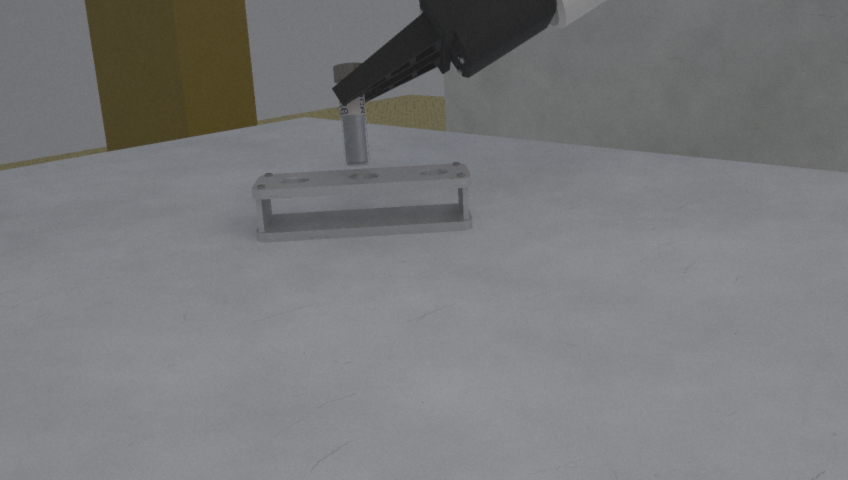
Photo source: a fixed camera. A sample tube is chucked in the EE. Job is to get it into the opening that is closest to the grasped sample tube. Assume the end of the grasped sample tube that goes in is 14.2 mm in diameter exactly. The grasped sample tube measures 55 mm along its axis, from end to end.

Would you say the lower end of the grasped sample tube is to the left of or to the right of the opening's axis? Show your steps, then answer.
Leading end at (357, 164), opening at (363, 176)
Gap along the axis ≈ 7.8 mm
Pushed straight in, it lands at (358, 178)
Its miss has a component of 5.7 px to the left
Scale that way ≈ 1.78 px/mm
Offset = 5.7 / 1.78 = 3.2 mm
Final answer: left
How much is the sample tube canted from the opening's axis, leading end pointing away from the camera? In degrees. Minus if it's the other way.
-16
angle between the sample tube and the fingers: 62 degrees
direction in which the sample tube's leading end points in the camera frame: [0.09, 1.00, 0.01]
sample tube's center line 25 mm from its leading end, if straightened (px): (354, 120)
